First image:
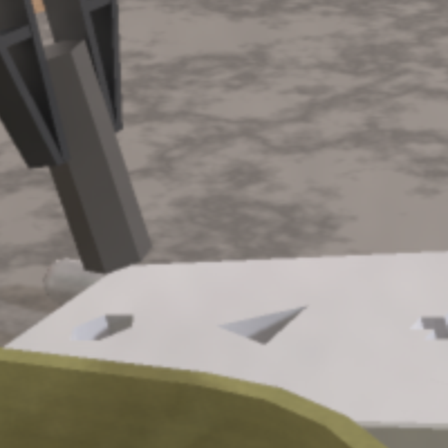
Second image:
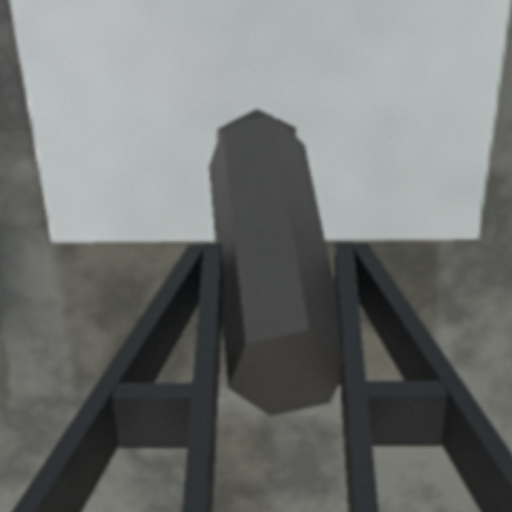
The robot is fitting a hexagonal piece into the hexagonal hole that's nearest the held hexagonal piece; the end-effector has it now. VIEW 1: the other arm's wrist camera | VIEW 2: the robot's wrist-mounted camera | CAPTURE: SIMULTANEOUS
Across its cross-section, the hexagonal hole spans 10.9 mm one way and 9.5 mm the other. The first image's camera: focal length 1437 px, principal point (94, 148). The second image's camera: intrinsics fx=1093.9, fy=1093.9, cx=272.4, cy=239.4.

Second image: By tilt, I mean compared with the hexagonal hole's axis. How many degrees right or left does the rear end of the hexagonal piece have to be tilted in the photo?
5° left.

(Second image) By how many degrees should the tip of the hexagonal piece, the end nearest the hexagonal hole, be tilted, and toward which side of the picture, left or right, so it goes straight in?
5° to the right

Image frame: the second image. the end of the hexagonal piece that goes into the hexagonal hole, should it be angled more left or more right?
right

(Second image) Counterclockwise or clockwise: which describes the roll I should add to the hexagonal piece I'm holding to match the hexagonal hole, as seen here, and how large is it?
Counterclockwise, 18°.

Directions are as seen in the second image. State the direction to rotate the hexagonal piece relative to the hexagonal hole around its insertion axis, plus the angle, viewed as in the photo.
counterclockwise, 18°

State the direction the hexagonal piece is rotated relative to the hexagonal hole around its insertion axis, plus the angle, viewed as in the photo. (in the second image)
clockwise, 18°

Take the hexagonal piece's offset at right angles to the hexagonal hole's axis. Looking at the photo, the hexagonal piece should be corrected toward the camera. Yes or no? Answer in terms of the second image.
No

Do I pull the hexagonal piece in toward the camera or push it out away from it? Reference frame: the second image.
Push it out away from the camera, 6.4 mm.

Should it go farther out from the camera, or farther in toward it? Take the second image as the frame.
Farther out from the camera, 6.4 mm.
